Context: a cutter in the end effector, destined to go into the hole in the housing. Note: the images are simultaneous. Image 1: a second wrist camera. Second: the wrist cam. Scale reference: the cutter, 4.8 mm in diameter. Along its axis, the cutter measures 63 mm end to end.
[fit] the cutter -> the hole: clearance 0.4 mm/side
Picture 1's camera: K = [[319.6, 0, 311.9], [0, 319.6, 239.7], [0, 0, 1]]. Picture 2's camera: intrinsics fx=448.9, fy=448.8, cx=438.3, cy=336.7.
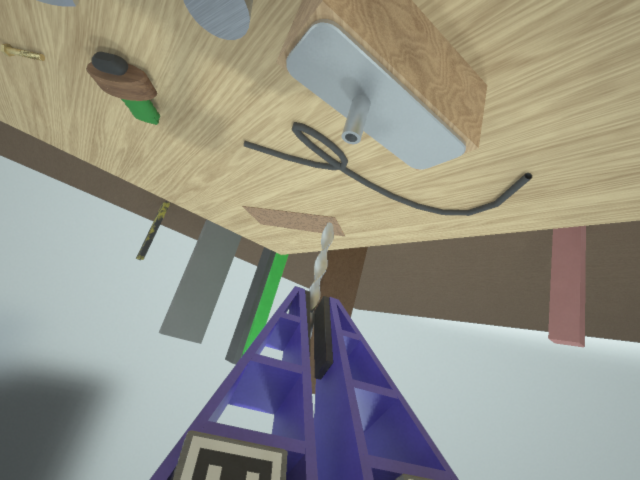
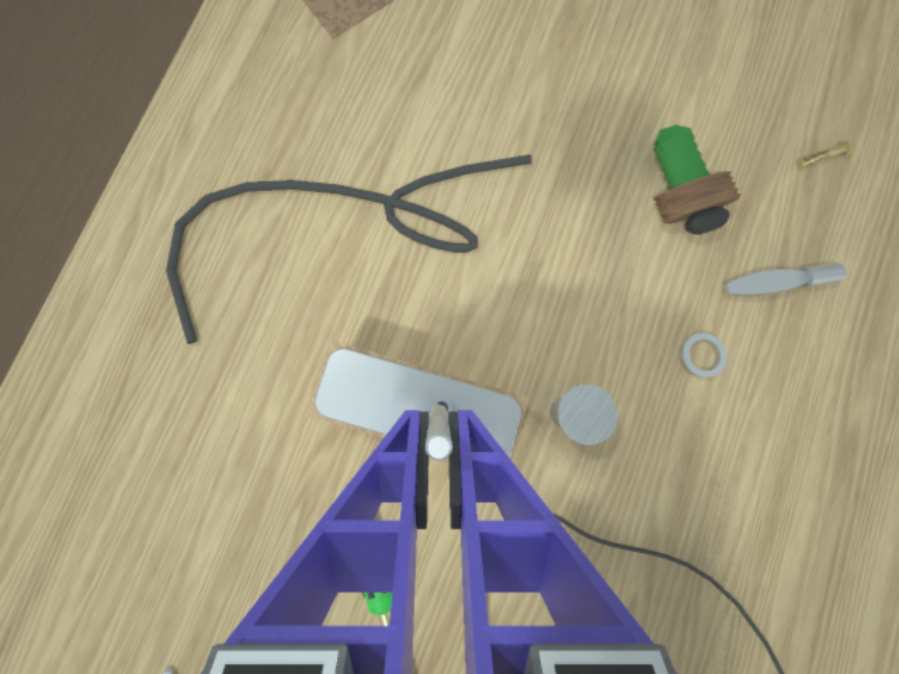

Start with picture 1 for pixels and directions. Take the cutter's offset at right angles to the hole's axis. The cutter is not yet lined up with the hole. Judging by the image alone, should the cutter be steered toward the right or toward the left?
Toward the left
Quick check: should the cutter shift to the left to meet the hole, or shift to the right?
It should shift to the left.
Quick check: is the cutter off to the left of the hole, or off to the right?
It's off to the right.
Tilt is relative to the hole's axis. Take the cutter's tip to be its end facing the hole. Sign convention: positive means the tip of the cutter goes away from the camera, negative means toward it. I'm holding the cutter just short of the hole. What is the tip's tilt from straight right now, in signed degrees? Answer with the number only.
5
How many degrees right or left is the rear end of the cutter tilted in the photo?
2° right.
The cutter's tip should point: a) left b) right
b
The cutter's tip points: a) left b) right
a
